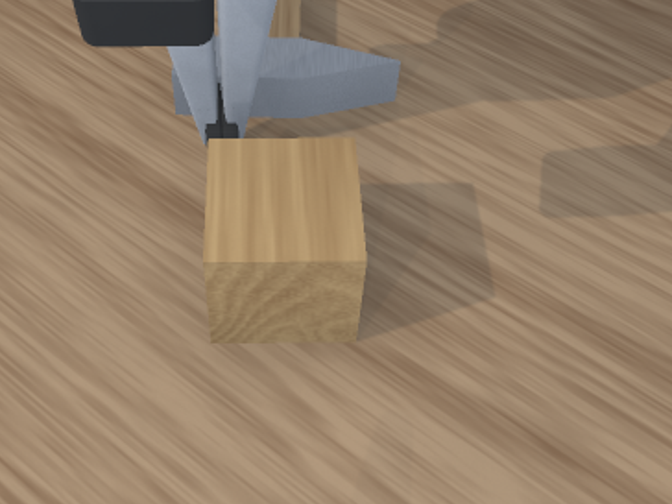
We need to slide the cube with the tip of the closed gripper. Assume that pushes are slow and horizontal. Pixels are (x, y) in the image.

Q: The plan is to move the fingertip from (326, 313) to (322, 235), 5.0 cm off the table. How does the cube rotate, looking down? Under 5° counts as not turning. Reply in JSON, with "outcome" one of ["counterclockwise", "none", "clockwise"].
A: {"outcome": "counterclockwise"}
